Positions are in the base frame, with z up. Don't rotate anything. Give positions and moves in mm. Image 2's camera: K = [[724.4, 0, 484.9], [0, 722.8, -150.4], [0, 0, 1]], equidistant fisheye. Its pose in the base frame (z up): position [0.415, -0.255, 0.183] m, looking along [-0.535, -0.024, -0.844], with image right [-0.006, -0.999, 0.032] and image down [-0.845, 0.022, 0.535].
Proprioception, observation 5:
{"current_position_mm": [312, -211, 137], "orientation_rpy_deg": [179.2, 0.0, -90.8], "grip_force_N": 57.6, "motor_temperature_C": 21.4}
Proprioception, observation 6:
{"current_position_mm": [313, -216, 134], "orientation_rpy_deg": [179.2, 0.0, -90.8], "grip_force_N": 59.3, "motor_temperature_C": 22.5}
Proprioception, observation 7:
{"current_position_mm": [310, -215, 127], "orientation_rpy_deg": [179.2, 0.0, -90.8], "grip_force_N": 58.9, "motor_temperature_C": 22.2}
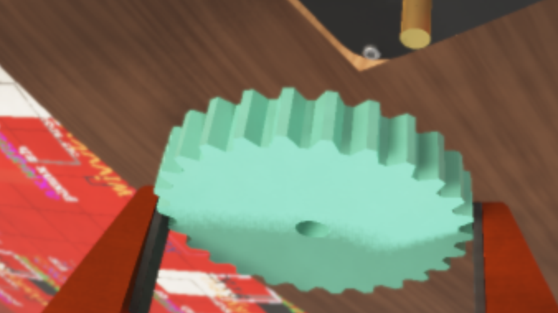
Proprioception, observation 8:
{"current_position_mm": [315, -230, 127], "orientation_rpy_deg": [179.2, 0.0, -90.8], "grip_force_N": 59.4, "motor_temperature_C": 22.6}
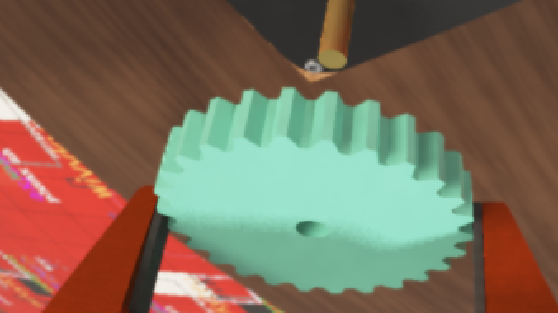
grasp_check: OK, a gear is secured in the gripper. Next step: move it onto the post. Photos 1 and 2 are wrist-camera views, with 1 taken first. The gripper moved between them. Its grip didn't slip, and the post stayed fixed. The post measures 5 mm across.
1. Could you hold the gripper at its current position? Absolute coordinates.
[315, -230, 127]
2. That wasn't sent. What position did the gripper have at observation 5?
[312, -211, 137]
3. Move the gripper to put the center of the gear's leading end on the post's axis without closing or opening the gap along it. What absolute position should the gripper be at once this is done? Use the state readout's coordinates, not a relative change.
[318, -230, 127]
